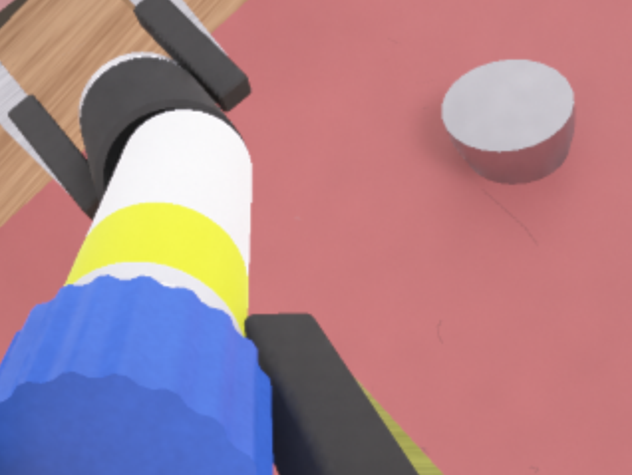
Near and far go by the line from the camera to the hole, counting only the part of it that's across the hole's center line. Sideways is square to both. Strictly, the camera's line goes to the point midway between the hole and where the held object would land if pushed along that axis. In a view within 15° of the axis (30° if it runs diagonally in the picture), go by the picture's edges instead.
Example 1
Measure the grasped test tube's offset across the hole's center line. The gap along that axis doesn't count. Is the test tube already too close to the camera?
Yes
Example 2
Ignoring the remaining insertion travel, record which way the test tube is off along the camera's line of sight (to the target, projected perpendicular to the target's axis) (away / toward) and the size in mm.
Toward, 4.9 mm
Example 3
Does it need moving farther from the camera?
Yes.
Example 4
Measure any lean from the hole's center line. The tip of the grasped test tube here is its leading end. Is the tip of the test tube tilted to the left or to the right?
The tip is tilted to the right.
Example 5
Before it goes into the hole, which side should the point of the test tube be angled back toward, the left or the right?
It should be angled back toward the left.
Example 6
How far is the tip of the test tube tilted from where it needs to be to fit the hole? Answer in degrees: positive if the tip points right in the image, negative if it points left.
+14°
